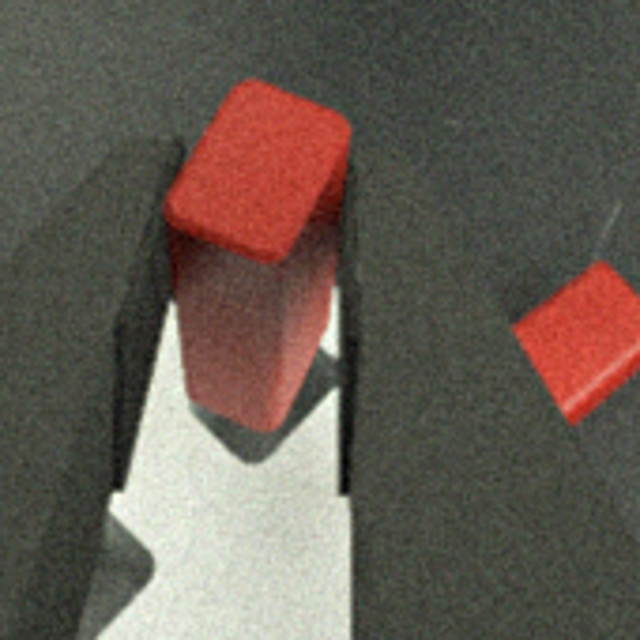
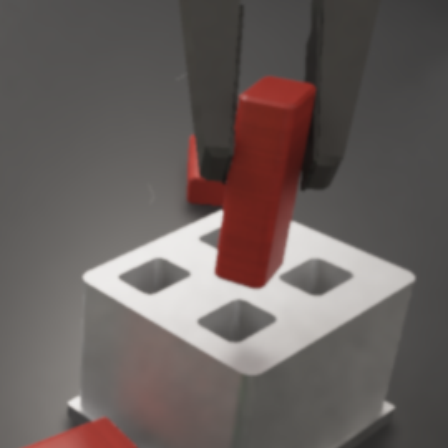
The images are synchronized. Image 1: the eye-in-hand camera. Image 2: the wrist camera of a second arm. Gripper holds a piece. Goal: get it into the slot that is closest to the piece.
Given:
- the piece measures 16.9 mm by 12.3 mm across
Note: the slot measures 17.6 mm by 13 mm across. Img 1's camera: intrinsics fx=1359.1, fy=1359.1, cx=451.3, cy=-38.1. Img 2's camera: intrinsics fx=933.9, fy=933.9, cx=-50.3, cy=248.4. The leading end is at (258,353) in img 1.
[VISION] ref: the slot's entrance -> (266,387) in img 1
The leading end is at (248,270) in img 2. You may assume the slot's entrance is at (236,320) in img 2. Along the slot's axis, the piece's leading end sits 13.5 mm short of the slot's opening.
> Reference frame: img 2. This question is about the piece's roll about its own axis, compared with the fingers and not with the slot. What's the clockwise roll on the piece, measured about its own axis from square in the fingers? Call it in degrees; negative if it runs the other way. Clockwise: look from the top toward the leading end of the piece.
23
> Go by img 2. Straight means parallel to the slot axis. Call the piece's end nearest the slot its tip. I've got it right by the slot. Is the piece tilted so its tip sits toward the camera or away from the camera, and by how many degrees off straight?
Tip toward the camera, 2°
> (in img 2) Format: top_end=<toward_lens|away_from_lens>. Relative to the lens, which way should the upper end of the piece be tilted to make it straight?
top_end=toward_lens
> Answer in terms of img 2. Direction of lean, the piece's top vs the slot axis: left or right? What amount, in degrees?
1° right
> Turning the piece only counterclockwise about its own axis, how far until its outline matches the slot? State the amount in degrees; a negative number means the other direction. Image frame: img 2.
-18
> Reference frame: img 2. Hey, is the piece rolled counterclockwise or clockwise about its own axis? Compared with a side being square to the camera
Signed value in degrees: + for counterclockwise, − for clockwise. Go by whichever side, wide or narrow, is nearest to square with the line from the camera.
-16
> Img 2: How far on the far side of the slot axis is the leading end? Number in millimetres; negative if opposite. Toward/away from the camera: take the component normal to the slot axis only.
1.6
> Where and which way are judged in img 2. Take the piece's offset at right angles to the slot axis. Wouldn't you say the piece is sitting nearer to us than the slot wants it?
No
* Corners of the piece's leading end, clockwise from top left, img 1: (247,280), (328,315), (271,432), (185,394)
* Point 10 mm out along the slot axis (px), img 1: (268,354)
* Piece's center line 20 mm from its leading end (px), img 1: (258,281)
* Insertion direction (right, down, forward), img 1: [-0.14, 0.63, 0.77]
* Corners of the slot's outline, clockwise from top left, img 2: (192,321), (238,296), (281,318), (234,345)
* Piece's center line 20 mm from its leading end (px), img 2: (260,195)
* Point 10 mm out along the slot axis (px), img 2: (241,285)
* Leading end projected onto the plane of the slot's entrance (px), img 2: (241,317)
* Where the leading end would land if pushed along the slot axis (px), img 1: (255,397)
